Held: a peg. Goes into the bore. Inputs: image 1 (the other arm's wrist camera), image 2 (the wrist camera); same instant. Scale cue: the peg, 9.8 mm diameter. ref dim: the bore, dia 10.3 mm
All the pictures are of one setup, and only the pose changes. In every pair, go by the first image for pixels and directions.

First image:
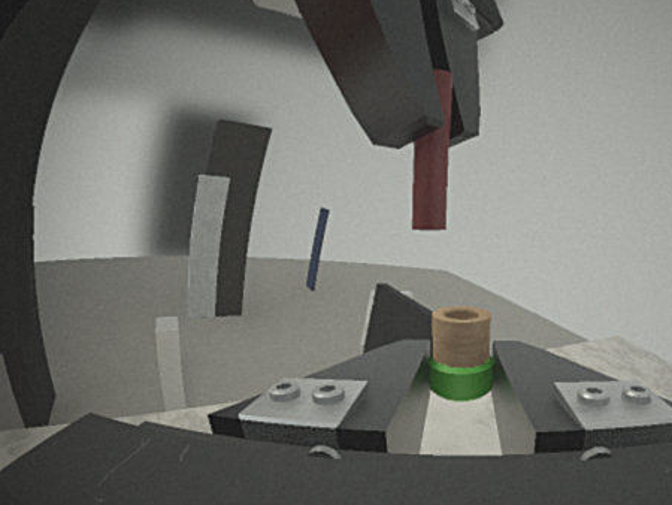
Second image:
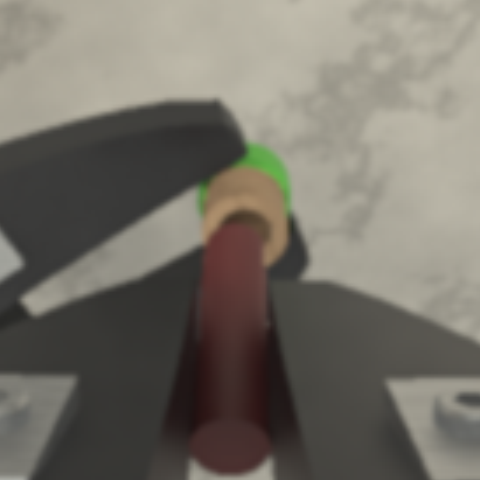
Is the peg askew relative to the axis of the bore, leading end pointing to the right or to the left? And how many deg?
0.6 degrees left
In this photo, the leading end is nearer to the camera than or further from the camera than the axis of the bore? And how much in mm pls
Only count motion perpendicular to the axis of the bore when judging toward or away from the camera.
3.9 mm further
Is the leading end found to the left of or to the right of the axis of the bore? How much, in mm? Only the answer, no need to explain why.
9.5 mm left
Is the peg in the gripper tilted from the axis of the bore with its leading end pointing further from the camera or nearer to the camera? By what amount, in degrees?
1.2 degrees further
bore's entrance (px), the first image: (461, 313)

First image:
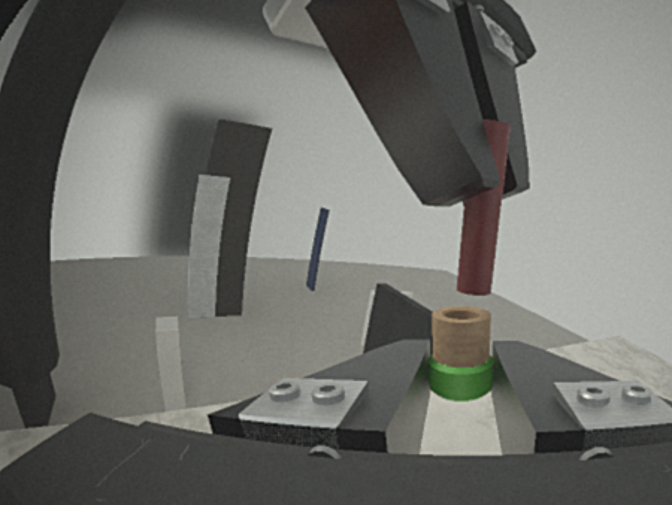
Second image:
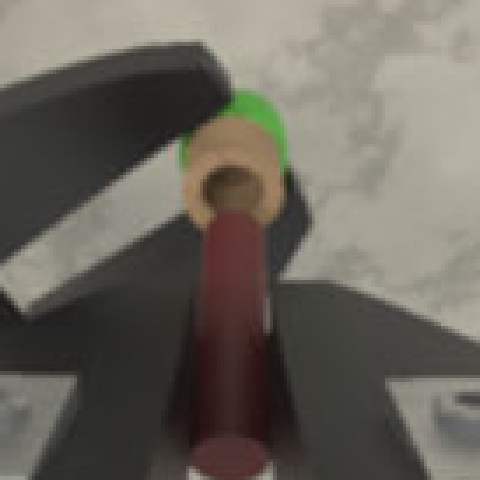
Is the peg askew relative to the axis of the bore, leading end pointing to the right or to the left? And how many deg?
4.0 degrees left
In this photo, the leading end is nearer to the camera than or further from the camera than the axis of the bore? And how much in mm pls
1.6 mm nearer
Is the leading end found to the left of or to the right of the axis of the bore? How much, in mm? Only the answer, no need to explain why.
3.2 mm right
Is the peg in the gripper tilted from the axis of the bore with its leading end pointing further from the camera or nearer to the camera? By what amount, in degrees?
2.9 degrees further
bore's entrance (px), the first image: (461, 313)

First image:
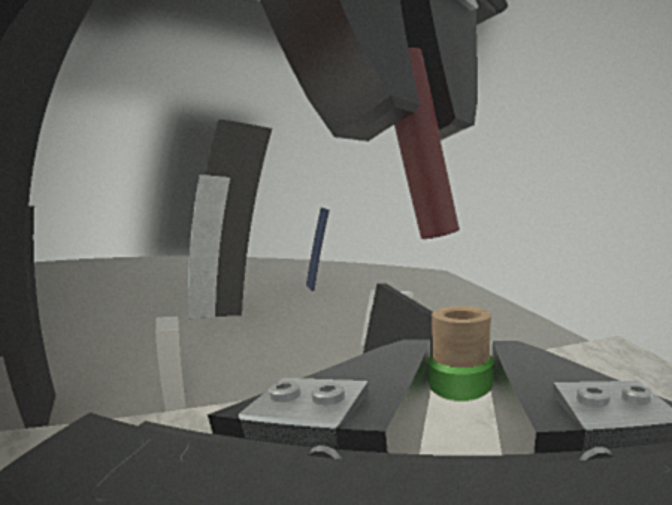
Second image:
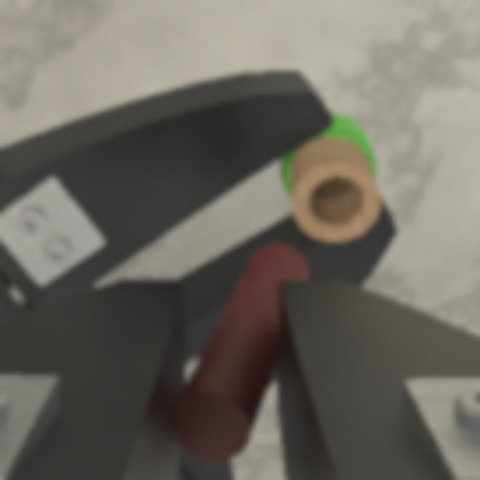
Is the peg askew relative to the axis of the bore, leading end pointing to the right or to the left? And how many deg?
13.0 degrees right
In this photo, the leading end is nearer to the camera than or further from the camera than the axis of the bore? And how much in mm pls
10.4 mm nearer
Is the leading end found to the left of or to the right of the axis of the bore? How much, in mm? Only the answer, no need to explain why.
5.9 mm left
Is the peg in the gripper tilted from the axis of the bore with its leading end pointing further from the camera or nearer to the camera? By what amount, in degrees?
6.8 degrees further
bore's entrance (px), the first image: (461, 313)

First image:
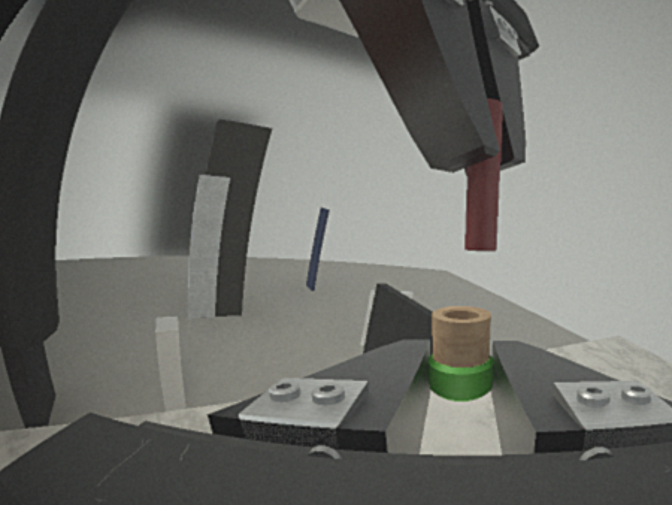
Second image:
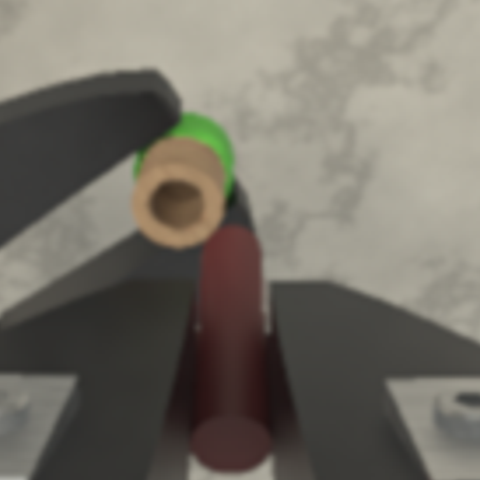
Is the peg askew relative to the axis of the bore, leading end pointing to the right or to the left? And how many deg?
0.5 degrees left
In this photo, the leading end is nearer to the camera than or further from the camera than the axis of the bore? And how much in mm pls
9.3 mm further
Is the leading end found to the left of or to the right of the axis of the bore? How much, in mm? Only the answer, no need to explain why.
5.0 mm right
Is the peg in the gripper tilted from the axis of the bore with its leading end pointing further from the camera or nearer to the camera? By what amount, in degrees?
1.0 degrees nearer
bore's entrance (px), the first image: (461, 313)

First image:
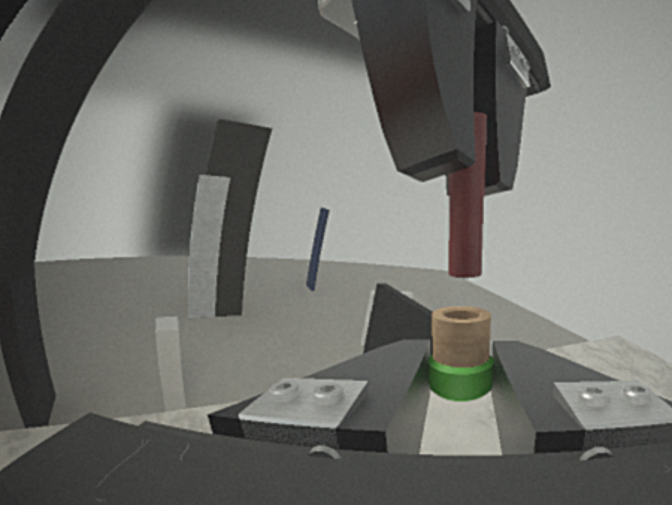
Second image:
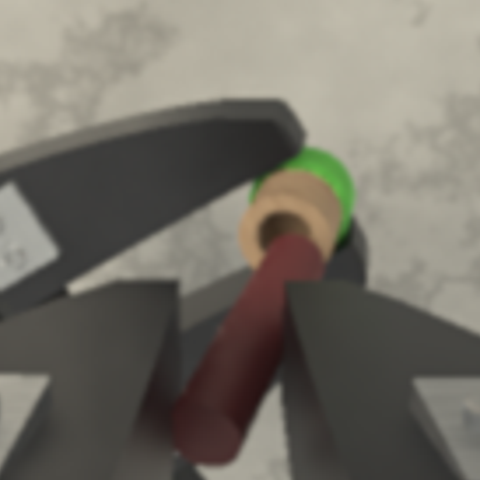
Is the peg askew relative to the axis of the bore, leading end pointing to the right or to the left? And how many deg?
0.4 degrees right
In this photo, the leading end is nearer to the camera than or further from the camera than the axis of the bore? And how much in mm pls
4.2 mm further
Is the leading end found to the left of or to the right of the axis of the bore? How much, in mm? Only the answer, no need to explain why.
0.7 mm right
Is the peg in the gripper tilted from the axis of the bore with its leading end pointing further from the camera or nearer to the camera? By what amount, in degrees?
3.9 degrees further
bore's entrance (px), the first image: (461, 313)

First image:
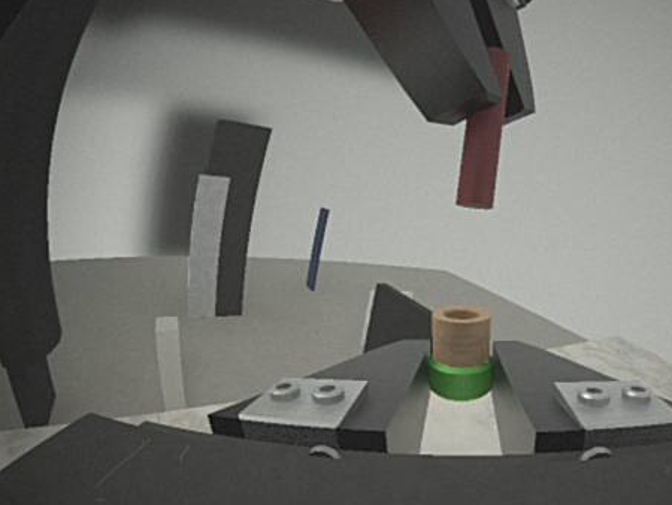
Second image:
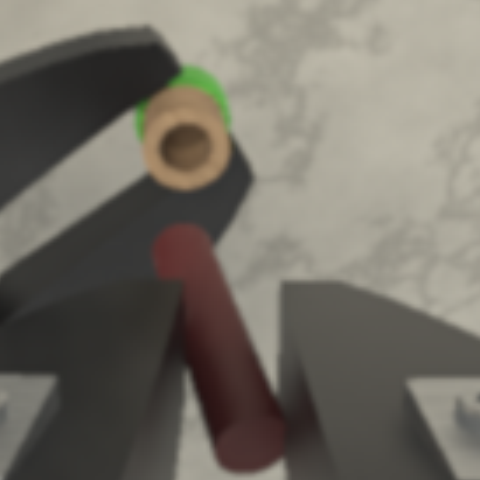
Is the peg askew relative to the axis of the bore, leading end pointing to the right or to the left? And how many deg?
5.1 degrees left
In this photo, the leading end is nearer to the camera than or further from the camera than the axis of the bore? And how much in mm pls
4.3 mm nearer
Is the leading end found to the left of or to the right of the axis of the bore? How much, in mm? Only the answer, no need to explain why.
2.7 mm right
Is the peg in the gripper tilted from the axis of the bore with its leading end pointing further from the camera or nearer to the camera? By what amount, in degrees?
6.3 degrees nearer
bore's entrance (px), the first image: (461, 313)
